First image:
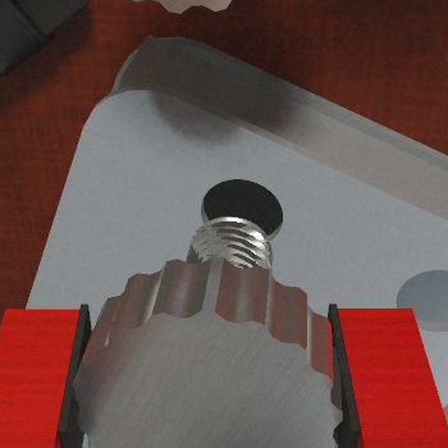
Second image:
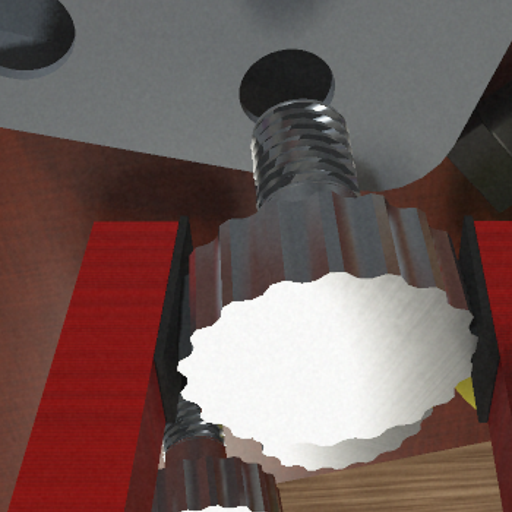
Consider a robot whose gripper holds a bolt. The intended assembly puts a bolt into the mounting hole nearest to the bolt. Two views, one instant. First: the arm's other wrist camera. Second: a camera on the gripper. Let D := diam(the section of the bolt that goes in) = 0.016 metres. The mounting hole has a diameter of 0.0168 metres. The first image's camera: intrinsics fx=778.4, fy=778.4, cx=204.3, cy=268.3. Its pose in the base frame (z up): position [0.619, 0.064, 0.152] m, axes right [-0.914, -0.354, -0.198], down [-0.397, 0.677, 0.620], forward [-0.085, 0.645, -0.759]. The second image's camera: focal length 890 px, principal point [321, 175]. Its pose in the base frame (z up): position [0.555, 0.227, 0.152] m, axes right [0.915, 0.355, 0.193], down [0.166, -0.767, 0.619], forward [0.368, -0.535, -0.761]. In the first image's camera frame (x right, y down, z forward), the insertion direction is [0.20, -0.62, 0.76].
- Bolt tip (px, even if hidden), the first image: [231, 250]
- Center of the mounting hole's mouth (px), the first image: [241, 214]
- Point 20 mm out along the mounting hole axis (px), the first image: [223, 277]
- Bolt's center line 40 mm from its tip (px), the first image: [208, 397]
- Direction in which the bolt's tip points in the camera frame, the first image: [0.11, -0.55, 0.83]
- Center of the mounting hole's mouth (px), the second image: [287, 91]
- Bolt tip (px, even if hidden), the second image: [299, 134]
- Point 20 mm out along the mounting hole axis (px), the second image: [308, 162]
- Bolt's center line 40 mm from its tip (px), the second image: [327, 338]
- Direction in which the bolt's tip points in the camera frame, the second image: [-0.11, -0.70, 0.71]
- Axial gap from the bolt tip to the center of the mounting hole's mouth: 12.2 mm
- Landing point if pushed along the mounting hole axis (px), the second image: [287, 92]
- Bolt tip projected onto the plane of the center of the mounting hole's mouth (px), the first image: [242, 214]
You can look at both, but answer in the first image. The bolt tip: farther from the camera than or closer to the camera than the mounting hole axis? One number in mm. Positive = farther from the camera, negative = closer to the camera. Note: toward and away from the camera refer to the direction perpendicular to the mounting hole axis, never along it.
-0.2
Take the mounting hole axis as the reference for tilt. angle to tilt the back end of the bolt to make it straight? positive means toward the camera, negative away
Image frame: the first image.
-6°
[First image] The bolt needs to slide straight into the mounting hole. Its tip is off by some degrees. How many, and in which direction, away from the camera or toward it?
6 degrees, away from the camera.
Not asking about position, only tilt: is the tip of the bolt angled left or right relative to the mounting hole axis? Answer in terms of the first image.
Left
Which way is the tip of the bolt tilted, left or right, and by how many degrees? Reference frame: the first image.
Left, 4 degrees
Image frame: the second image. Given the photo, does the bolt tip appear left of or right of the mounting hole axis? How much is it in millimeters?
Left, 0.1 mm
